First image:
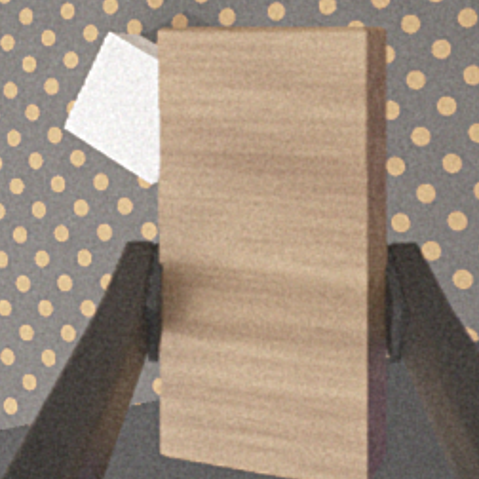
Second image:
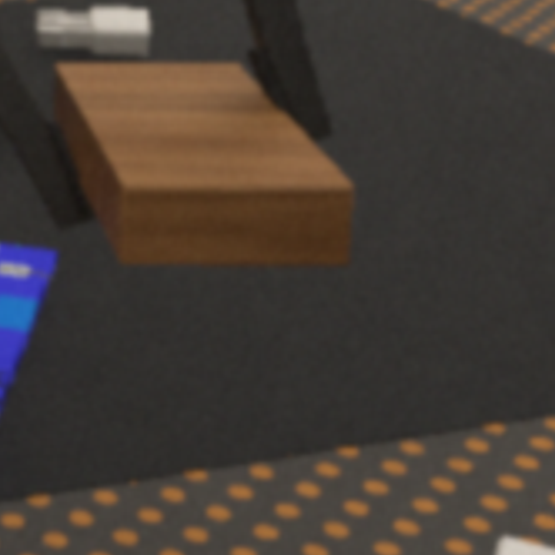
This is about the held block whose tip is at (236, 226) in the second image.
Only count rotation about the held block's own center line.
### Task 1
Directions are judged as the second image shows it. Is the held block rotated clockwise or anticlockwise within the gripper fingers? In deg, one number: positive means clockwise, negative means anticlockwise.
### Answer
21

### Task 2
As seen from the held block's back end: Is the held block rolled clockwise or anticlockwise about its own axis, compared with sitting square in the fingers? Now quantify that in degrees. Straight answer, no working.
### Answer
21° anticlockwise
